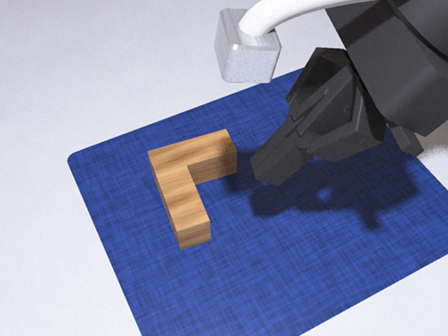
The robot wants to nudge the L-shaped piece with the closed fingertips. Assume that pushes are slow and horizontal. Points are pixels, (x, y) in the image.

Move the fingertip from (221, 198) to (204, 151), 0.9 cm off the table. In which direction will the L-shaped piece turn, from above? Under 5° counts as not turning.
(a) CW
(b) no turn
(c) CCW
c

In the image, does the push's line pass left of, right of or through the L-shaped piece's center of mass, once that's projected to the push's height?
Right of it

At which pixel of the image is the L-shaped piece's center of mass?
(189, 181)

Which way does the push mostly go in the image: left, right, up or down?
up
